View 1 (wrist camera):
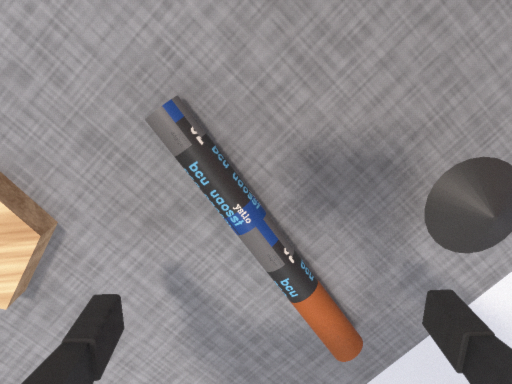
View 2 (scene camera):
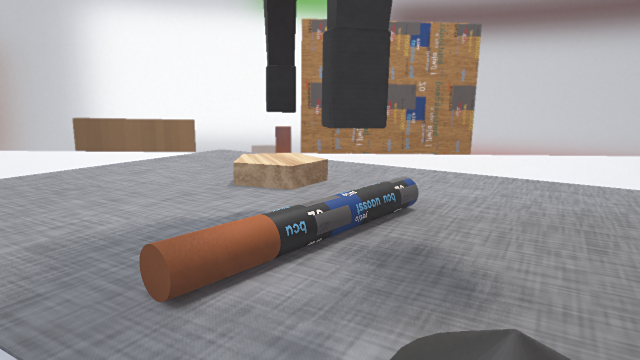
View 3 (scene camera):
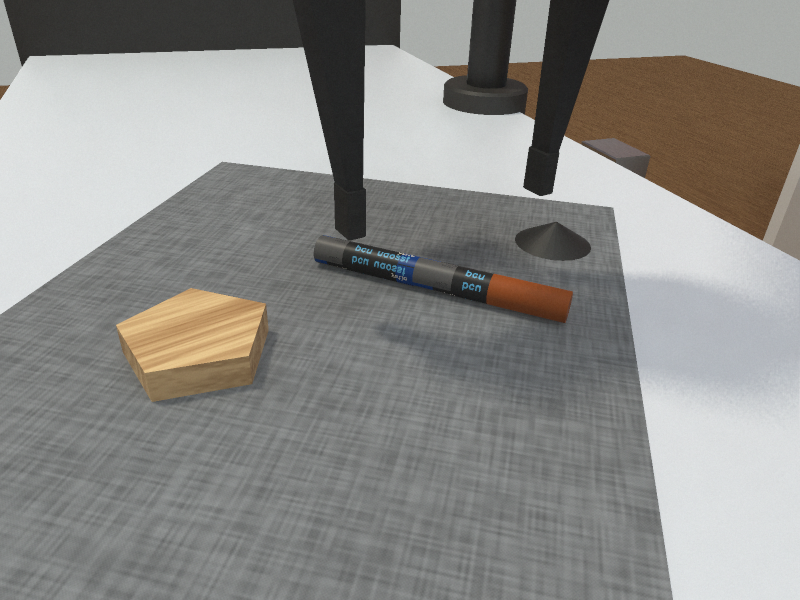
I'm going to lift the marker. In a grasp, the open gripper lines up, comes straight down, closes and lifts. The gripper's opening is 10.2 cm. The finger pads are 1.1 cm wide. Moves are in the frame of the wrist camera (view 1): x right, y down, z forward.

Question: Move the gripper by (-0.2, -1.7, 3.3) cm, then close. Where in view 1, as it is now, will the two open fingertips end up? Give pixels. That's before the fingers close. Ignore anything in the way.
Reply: (146, 247) and (384, 245)

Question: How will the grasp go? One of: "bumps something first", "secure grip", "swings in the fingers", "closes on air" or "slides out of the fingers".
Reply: slides out of the fingers

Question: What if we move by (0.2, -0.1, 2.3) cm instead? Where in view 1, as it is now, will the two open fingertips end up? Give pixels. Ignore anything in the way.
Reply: (148, 291) and (402, 287)

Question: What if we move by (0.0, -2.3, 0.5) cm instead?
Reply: (128, 242) and (417, 239)

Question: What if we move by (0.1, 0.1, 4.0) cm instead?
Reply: (156, 285) and (384, 282)

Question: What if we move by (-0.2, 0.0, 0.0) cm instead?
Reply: (118, 312) and (419, 307)

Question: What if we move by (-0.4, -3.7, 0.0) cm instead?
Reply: (111, 200) and (412, 199)

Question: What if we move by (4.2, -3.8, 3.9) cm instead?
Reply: (249, 197) and (476, 196)
